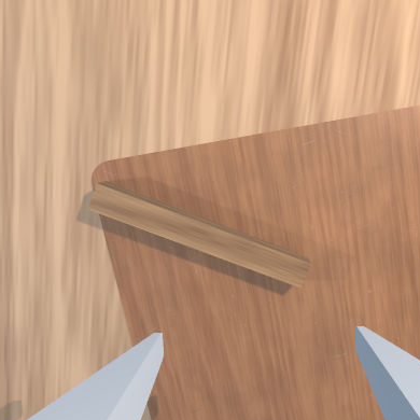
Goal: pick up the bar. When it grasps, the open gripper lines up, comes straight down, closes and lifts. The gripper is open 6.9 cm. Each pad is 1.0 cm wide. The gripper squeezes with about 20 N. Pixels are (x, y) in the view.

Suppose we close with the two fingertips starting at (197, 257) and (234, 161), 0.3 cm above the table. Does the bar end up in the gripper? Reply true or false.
true
